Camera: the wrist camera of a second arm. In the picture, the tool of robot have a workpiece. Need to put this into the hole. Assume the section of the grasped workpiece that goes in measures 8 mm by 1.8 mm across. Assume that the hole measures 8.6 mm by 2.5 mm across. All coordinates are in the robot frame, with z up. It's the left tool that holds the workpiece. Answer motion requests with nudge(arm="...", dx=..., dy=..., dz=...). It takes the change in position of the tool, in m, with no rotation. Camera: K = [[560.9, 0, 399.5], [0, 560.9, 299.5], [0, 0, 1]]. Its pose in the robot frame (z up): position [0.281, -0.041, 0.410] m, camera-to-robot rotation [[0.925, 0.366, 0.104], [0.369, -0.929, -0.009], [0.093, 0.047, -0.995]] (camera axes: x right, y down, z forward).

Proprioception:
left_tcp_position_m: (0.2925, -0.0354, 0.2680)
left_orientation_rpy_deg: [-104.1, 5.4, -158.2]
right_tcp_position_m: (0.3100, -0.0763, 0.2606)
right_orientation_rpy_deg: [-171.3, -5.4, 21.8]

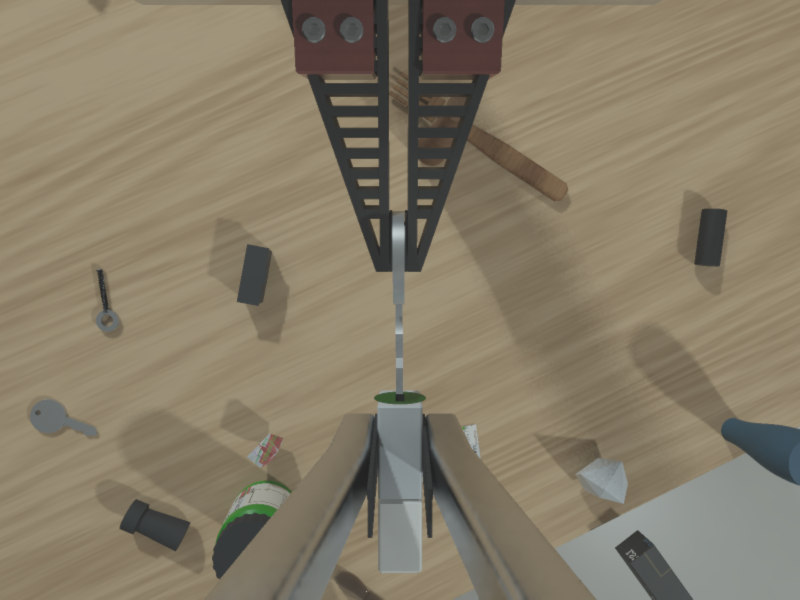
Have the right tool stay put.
nudge(arm="right", dx=0.0000, dy=0.0000, dz=0.0000)
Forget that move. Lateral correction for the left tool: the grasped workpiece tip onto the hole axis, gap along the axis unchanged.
nudge(arm="left", dx=0.0004, dy=0.0003, dz=-0.0043)
